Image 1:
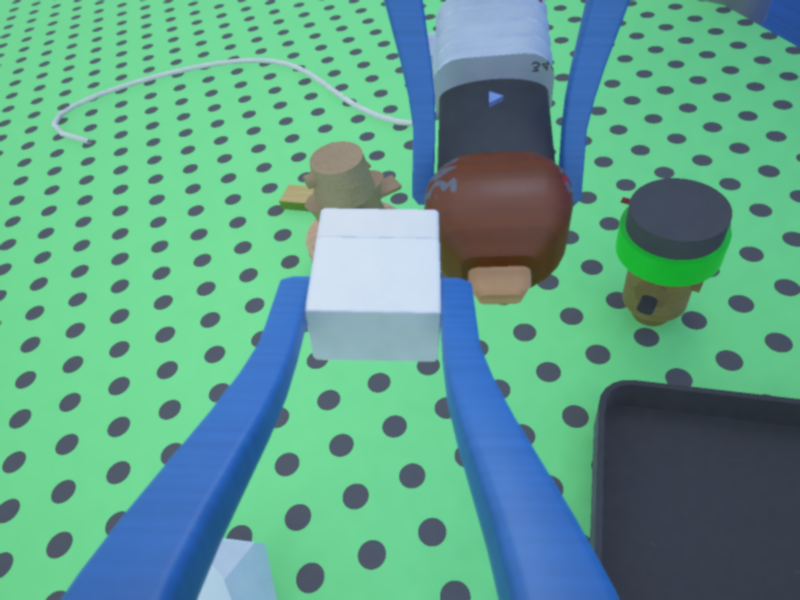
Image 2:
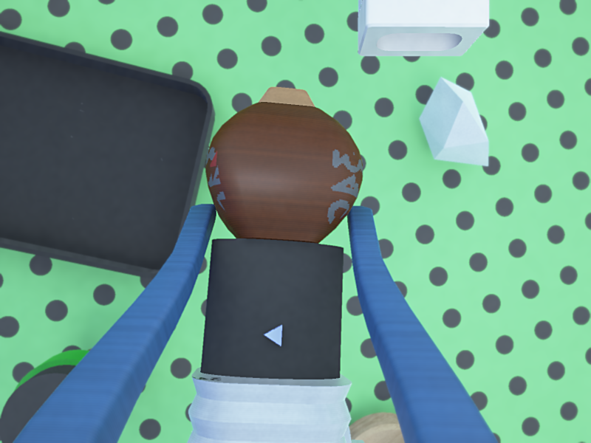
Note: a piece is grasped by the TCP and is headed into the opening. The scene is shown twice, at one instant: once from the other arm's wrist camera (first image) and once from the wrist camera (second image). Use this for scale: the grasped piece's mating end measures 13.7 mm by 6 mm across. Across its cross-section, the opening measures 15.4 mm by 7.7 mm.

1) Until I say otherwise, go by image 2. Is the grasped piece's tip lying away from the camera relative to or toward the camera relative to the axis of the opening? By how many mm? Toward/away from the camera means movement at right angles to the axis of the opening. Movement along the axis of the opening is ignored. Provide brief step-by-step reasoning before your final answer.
Image 2: tip at (287, 92), opening at (418, 42)
Image 1: tip at (500, 299), opening at (380, 235)
Let g be the gap along the axis, d the offset away from image 2's camera, and s the offset to the right in image 2
s ≈ -27.1 mm
In image 2 it looks 8.2 mm out along the axis: 0.92 g + 0.38 d + 0.06 s = 8.2
In image 1 it looks -12.2 mm out along the axis: 0.69 g - 0.72 d + 0.01 s = -12.2
Solving: g = 2.7 mm, d = 19.2 mm
Final answer: 19.2 mm away
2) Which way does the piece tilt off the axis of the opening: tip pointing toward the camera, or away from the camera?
away
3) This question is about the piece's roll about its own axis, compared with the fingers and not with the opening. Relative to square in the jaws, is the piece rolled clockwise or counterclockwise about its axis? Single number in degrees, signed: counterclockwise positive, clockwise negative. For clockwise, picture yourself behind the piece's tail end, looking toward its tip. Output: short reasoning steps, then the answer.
Across its tip, its midline runs from (267, 90) to (306, 94)
Square in the fingers, that would run from (267, 91) to (307, 92)
So it's rolled about 7° clockwise
Final answer: -7
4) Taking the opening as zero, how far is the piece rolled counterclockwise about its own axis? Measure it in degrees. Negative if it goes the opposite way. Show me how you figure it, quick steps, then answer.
Across its tip, its midline runs from (267, 90) to (306, 94)
Matched to the opening, that would run from (267, 91) to (307, 92)
So it's rolled about 7° clockwise
Final answer: -7
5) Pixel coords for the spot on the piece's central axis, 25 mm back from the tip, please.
(281, 194)
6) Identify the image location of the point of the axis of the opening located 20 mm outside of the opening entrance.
(417, 148)
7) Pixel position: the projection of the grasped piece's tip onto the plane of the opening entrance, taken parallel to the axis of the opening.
(287, 80)
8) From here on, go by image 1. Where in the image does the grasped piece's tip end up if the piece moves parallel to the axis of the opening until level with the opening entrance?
(501, 309)
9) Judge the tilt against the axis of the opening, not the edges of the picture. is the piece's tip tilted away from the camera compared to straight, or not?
yes
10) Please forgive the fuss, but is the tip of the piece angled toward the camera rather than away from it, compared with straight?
No
